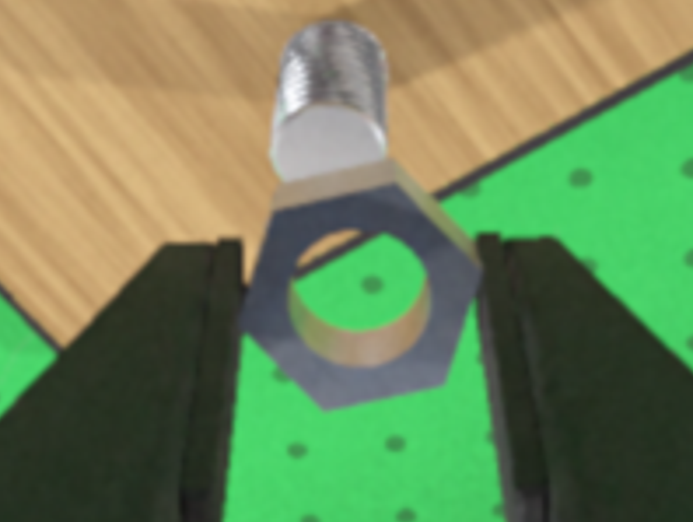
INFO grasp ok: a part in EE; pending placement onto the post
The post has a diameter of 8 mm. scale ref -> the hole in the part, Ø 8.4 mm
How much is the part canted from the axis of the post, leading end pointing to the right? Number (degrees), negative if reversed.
0
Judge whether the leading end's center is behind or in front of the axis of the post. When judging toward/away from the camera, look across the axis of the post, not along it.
Behind
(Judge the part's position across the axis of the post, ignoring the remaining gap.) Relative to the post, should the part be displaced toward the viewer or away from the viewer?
Toward the viewer
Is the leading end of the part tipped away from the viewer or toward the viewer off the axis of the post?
Away
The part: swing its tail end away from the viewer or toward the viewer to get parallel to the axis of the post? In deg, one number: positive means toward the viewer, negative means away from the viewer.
-20
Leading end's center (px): (358, 266)
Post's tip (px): (328, 154)
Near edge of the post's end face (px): (330, 106)
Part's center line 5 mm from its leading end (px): (359, 290)
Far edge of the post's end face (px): (327, 202)
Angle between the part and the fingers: 10°
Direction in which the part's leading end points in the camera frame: [0.05, -0.21, 0.98]
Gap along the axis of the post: 10 mm
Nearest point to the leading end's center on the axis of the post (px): (323, 244)
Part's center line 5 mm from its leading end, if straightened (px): (357, 316)
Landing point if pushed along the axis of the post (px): (360, 175)
